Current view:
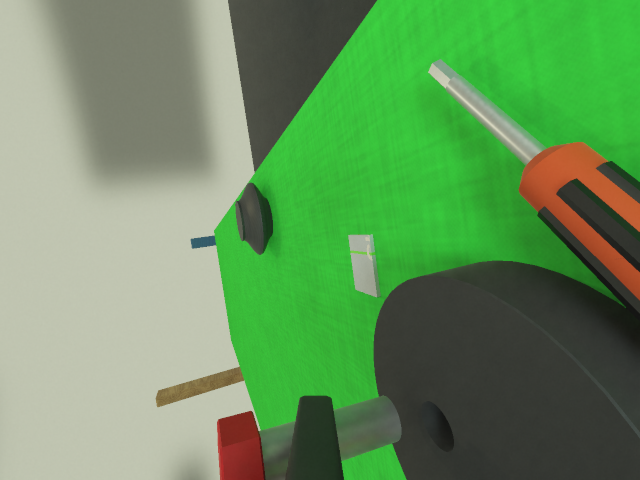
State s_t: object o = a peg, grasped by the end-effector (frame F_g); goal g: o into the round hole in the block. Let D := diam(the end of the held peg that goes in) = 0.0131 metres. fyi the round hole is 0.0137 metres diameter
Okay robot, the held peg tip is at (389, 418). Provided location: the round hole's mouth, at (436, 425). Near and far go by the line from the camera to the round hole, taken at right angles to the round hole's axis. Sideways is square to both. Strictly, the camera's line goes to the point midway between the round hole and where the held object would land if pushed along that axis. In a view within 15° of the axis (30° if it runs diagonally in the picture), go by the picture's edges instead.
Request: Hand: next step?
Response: Swing the peg's tail end 4° toward the bottom of the picture and 4° to the far side, pivoting on its tip. Move the peg 7 mm toward the bottom of the picture and 9 mm to the near side. Then guide it straight in.
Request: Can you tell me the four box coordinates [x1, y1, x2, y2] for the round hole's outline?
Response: [421, 401, 454, 452]
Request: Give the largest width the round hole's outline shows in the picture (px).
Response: 56 px
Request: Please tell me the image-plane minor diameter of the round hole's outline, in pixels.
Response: 23 px
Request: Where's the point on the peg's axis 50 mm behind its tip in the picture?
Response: (226, 469)
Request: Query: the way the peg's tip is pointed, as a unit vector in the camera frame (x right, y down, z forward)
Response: [0.93, -0.05, 0.37]
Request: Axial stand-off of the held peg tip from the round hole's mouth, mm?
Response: 9 mm
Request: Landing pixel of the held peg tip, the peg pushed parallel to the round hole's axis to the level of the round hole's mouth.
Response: (412, 408)
